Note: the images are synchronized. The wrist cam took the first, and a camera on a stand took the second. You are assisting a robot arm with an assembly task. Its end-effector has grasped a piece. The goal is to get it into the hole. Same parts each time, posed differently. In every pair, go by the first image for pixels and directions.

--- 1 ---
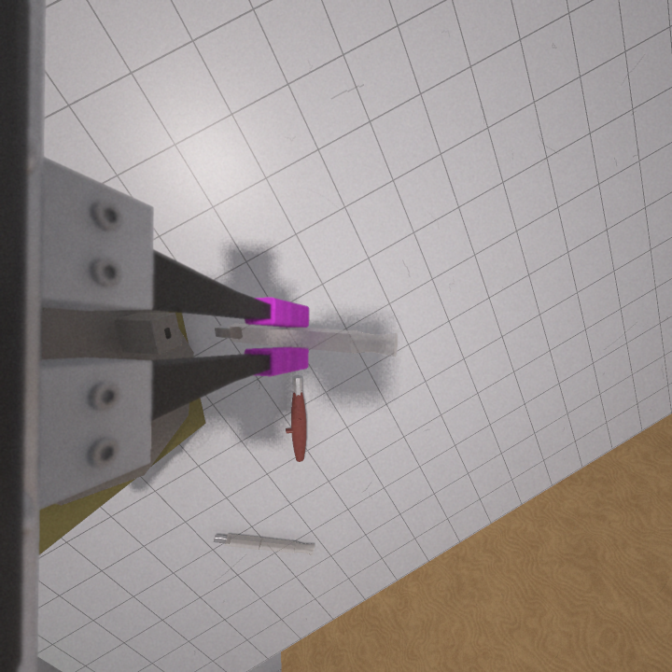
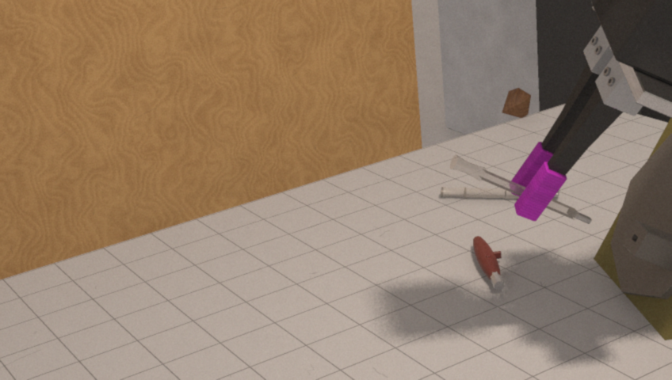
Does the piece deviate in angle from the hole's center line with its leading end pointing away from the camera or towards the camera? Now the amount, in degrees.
0°
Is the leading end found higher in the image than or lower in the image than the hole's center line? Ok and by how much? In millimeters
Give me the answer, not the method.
Higher, 1.5 mm

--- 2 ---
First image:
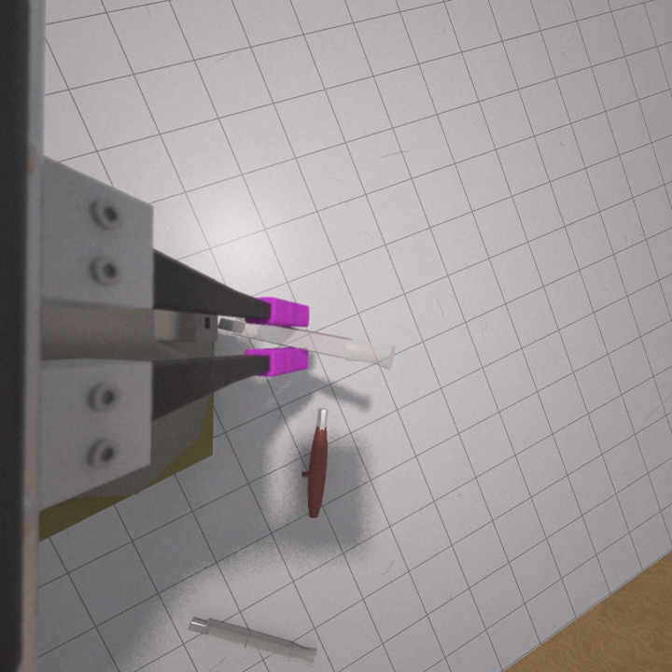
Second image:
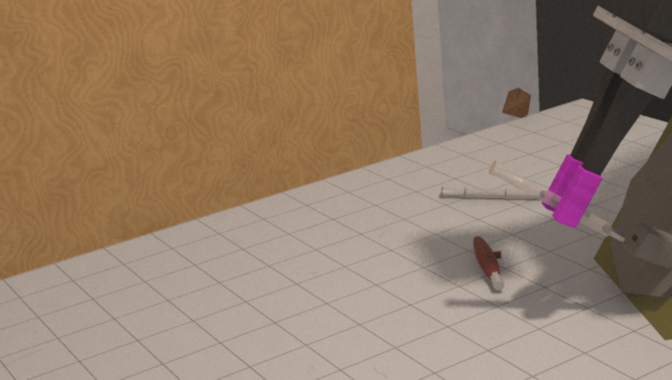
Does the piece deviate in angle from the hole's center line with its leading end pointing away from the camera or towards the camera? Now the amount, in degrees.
Away, 5°
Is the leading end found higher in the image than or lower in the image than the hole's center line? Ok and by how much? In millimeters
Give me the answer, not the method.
Lower, 0.2 mm
